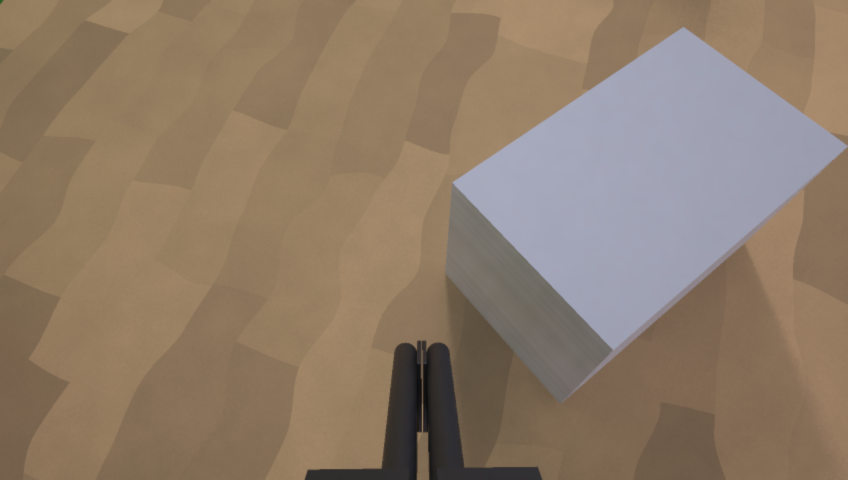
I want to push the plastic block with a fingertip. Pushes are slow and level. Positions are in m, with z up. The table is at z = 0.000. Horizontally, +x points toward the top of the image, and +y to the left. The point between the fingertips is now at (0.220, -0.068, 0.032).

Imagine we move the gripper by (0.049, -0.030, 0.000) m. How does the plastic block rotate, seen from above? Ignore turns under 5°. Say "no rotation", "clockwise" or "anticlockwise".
clockwise
